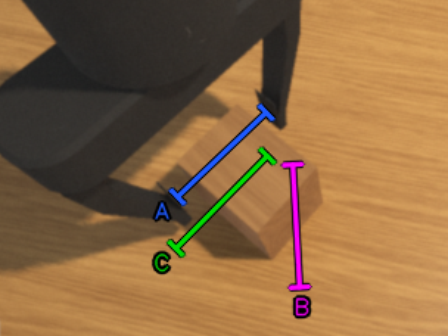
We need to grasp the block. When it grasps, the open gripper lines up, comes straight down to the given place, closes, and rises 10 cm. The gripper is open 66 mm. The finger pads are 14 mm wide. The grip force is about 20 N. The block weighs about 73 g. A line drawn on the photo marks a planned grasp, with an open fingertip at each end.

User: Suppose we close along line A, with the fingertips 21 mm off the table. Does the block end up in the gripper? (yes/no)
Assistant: yes
